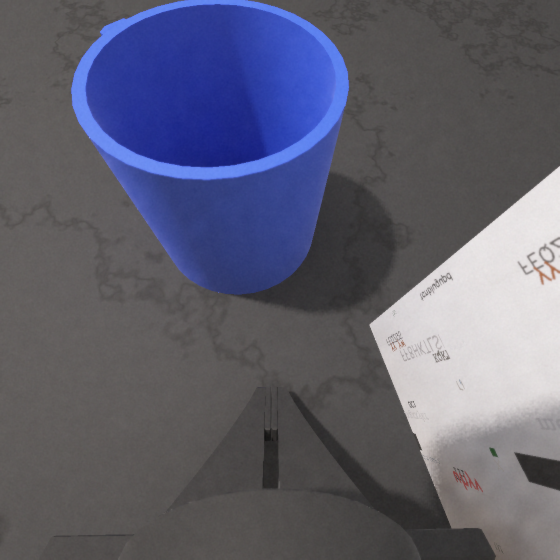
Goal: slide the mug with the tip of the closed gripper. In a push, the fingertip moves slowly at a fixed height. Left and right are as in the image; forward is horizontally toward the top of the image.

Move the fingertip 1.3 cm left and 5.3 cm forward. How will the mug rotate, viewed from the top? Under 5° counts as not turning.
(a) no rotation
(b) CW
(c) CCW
a

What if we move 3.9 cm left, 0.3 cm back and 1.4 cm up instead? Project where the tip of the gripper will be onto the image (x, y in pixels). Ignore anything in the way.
(156, 398)

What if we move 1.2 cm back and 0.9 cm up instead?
(270, 426)

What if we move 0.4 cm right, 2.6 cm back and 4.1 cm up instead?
(288, 507)
